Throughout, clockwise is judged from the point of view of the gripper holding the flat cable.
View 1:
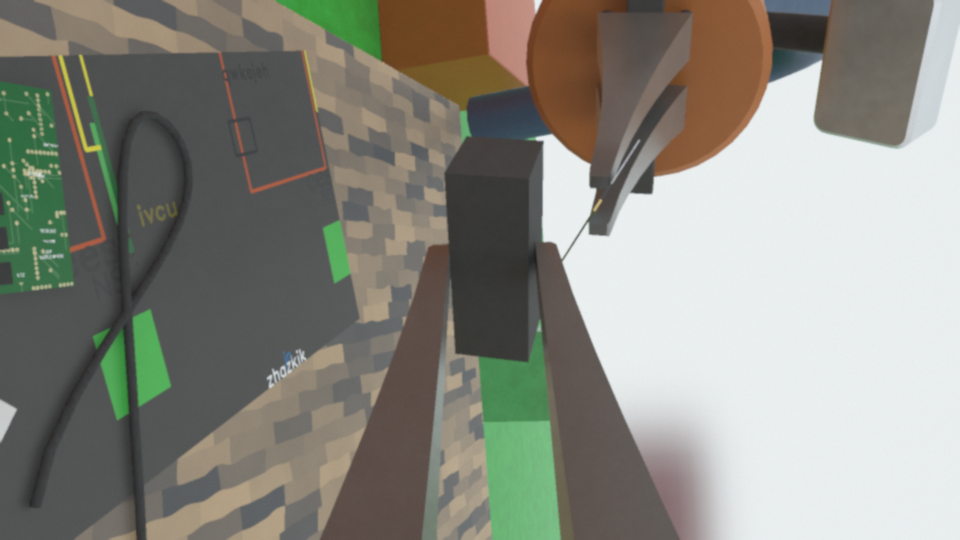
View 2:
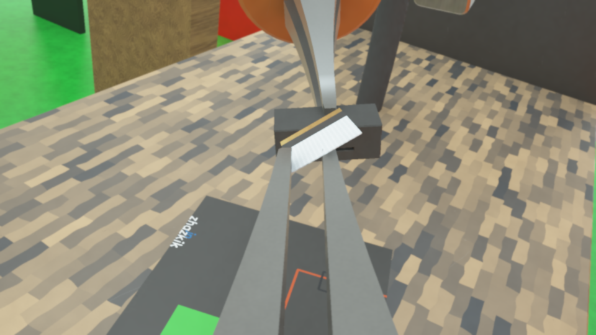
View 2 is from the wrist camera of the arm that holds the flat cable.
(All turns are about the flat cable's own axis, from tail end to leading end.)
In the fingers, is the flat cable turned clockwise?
No
